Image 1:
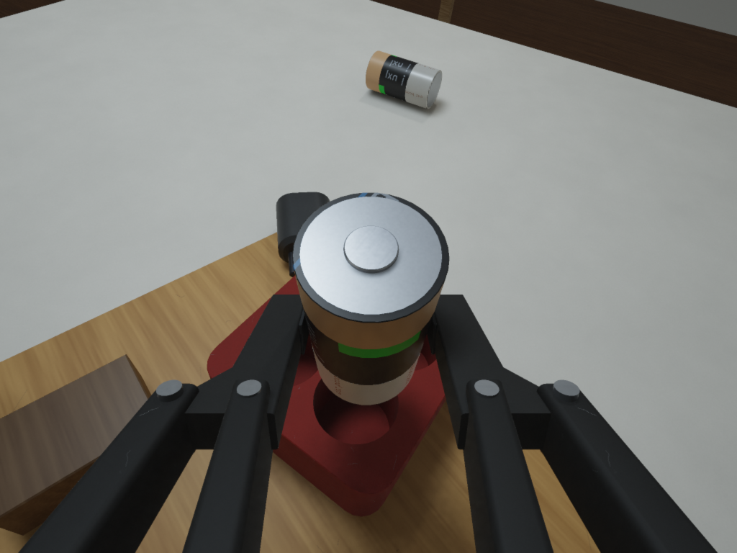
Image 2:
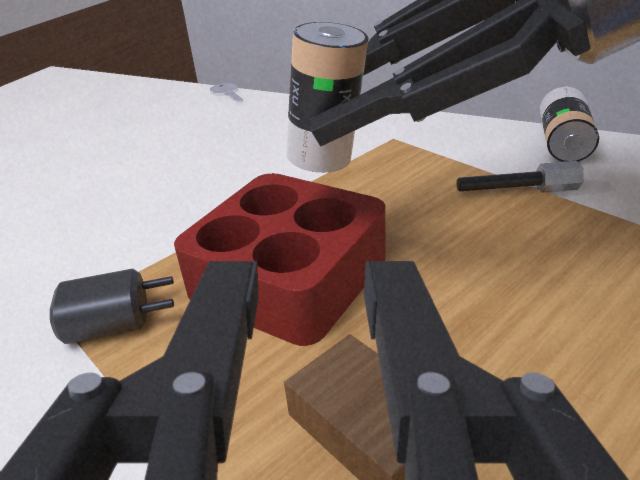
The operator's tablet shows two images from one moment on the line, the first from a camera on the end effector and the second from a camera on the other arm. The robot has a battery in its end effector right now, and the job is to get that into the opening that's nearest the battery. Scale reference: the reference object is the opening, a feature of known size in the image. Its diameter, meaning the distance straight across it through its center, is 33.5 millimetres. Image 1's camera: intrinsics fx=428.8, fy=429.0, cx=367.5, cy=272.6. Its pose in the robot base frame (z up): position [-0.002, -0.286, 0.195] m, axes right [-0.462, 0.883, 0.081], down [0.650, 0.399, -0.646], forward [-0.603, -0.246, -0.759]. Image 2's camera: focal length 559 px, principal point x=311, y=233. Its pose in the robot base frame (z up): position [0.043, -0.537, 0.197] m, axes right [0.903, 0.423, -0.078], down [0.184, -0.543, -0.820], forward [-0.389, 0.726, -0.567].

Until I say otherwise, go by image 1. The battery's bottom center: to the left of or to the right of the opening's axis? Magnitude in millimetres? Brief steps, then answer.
Bottom at x=366, y=354, opening at x=356, y=400
Gap along the axis ≈ 34.3 mm
Pushed straight in, it lands at x=359, y=398
Its miss has a component of 3.0 px to the right
Scale that way ≈ 2.56 px/mm
Offset = 3.0 / 2.56 = 1.2 mm
So: 1.2 mm right
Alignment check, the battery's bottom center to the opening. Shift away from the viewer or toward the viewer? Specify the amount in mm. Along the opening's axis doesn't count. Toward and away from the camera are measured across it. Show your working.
Image 1: bottom at x=366, y=354, opening at x=356, y=400
Image 2: bottom at x=318, y=155, opening at x=324, y=214
Let g be the gap along the axis, d the offset away from image 1's camera, and s the offset to the right in image 1
s ≈ 1.2 mm
In image 1 it looks 14.8 mm out along the axis: 0.41 g + 0.91 d - 0.01 s = 14.8
In image 2 it looks 29.5 mm out along the axis: 0.84 g + 0.06 d + 0.54 s = 29.5
Solving: g = 34.3 mm, d = 0.8 mm
So: 0.8 mm toward
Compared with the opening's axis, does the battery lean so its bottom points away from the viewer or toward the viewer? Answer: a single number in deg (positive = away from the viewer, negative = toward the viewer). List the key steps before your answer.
If it were straight, the battery would be seen about 30° from end-on
It's seen about 21° from end-on
Its upper end leans 30 - 21 = 9° toward the viewer, so its bottom points away from the viewer
So: 9
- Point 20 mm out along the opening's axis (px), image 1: x=359, y=376
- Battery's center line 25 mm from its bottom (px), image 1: x=367, y=323
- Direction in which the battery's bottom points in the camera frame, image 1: [-0.02, 0.52, 0.85]
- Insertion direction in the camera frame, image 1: [-0.08, 0.65, 0.76]
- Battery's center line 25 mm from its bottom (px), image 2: x=323, y=109
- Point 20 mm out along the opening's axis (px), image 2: x=322, y=181
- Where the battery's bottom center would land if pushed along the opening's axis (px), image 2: x=322, y=213
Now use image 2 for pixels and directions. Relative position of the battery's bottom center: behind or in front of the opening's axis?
Behind
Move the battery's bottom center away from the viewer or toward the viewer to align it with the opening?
Toward
